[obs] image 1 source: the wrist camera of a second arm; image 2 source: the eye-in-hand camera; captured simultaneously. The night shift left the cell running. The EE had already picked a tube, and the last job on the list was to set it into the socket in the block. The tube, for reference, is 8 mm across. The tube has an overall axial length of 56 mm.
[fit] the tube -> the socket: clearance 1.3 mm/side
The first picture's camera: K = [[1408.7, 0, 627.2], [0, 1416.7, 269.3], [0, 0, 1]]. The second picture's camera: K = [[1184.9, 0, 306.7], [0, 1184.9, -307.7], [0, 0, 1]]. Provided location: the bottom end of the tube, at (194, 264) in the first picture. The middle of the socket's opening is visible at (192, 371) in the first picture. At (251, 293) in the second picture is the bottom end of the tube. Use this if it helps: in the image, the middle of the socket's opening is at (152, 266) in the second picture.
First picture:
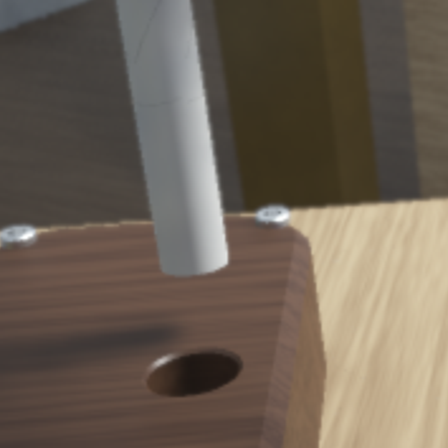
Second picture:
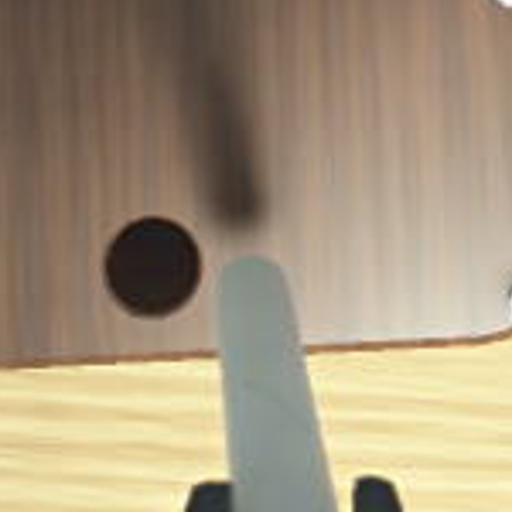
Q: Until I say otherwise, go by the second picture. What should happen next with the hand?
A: Swing the tube's back end 5° to the left, pivoting on its tip. Move the tube 0.0112 m to the left and 0.0024 m further from the camera. Then slide it straight in.
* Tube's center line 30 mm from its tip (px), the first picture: (156, 18)
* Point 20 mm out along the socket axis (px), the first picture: (165, 214)
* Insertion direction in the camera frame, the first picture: [0.02, 0.90, 0.44]
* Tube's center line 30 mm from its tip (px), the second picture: (274, 448)
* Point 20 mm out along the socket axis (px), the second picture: (128, 351)
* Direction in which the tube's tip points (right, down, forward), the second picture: [-0.11, 0.09, 0.99]
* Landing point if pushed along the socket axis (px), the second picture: (253, 261)
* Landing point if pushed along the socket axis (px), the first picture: (205, 325)
